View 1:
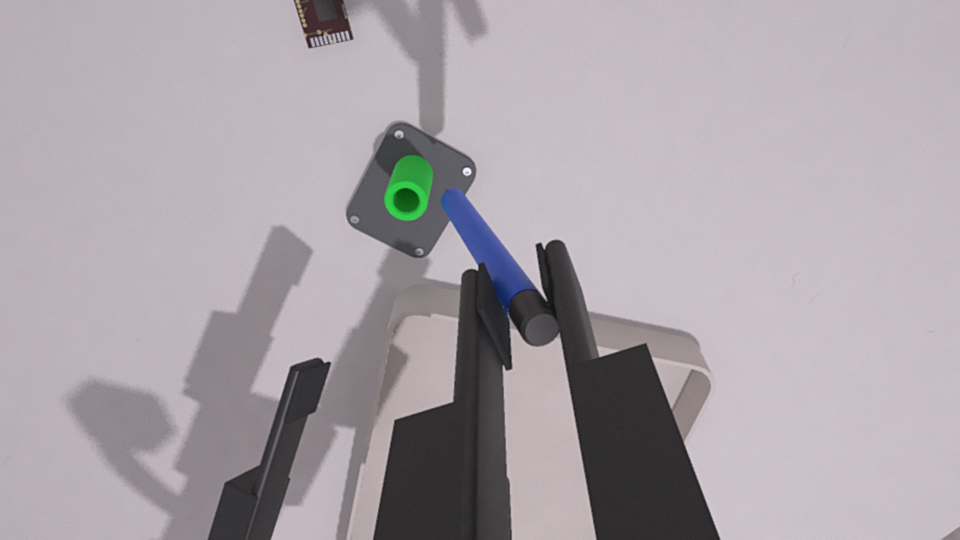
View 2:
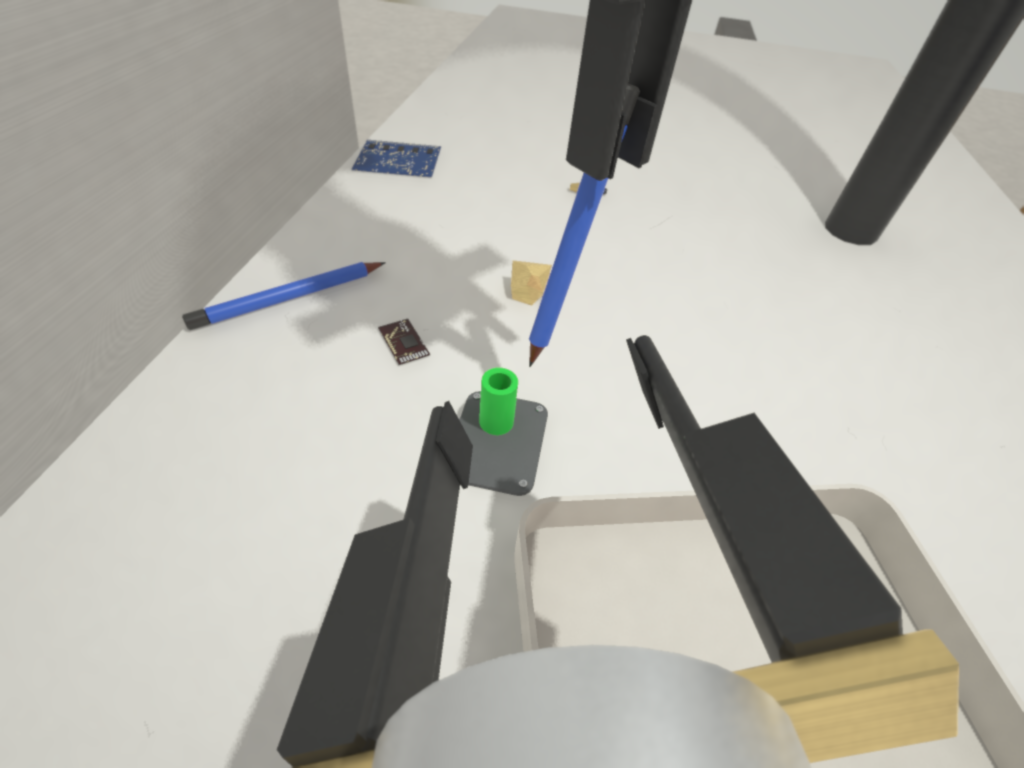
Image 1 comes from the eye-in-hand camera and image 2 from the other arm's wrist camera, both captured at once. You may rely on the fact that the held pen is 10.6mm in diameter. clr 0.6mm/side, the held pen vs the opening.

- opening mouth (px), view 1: x=405, y=201
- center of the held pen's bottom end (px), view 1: x=446, y=190
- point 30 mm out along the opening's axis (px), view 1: x=397, y=230
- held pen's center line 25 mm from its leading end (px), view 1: x=457, y=206
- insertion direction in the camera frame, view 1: [0.01, -0.48, 0.88]
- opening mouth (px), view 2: x=499, y=380
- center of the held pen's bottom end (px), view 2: x=529, y=366
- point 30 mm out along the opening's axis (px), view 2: x=503, y=336
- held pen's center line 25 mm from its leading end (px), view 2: x=543, y=326
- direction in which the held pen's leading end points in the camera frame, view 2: [-0.25, 0.77, 0.58]
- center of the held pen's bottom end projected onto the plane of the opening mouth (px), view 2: x=529, y=367
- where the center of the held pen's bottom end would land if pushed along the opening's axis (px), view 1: x=446, y=190
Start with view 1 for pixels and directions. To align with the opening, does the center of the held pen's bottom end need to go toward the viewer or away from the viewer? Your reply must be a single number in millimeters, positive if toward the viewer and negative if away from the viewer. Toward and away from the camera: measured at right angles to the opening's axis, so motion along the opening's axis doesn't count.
-9.1
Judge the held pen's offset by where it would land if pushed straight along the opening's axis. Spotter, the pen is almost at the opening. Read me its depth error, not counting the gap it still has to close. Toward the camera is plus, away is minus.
+9.1 mm
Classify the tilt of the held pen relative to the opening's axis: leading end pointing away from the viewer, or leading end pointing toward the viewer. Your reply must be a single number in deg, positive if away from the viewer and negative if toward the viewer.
10
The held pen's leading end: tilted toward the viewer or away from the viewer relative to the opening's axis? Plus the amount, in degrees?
away, 10 degrees
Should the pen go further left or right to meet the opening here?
left
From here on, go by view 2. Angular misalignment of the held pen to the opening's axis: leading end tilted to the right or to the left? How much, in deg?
left, 10 degrees
